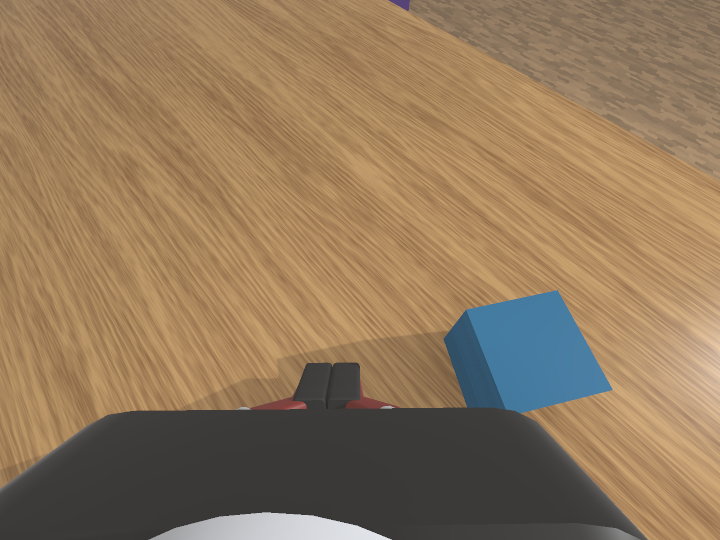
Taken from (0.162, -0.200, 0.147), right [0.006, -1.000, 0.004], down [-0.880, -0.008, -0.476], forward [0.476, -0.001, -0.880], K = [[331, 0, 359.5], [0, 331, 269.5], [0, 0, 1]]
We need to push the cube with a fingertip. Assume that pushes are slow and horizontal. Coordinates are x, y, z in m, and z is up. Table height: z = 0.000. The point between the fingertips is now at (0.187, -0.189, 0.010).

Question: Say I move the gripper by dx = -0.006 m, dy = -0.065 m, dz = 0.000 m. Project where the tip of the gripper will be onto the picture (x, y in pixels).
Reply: (497, 394)

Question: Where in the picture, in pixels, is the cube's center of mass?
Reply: (513, 360)

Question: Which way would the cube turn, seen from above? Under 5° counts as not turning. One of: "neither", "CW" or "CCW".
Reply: CCW

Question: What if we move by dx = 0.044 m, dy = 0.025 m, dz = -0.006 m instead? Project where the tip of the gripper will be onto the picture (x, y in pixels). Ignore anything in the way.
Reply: (285, 283)
